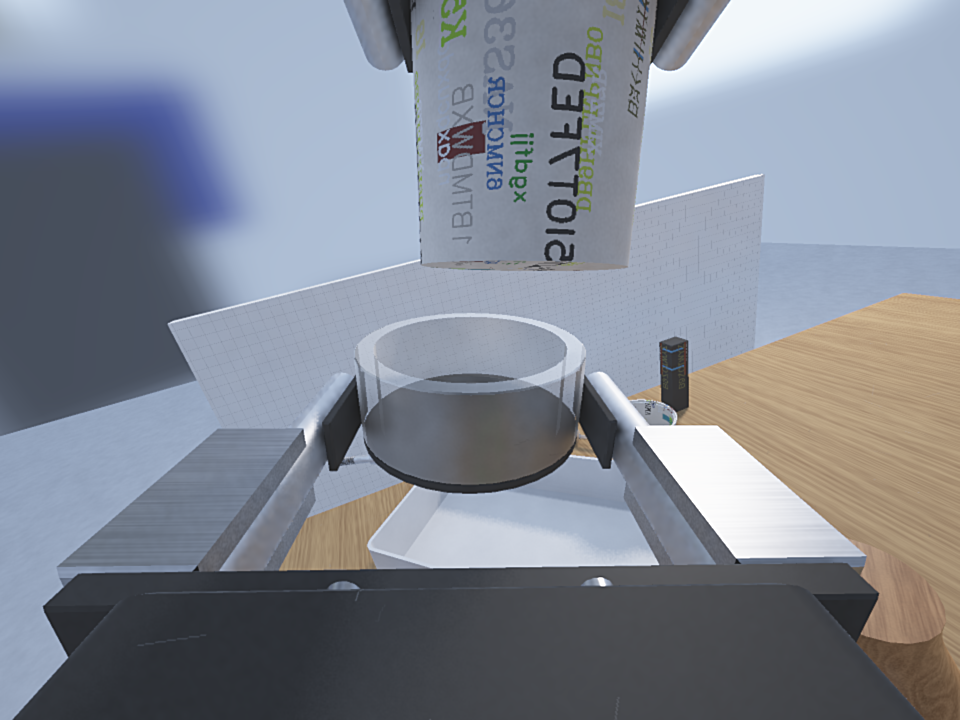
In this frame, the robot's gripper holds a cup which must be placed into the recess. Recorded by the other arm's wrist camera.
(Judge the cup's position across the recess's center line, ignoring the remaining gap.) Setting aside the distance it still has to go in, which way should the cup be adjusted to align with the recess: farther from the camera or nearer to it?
Farther
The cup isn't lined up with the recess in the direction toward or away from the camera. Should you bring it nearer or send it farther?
Farther
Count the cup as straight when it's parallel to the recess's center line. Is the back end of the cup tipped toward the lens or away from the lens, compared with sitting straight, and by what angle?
Away from the lens, 11.5°
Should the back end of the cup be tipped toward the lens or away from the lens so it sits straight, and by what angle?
Toward the lens, 11.5°
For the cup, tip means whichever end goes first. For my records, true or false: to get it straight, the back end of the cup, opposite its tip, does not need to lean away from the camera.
True
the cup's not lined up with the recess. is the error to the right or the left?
to the right
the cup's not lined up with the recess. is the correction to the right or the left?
to the left
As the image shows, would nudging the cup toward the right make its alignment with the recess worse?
Yes
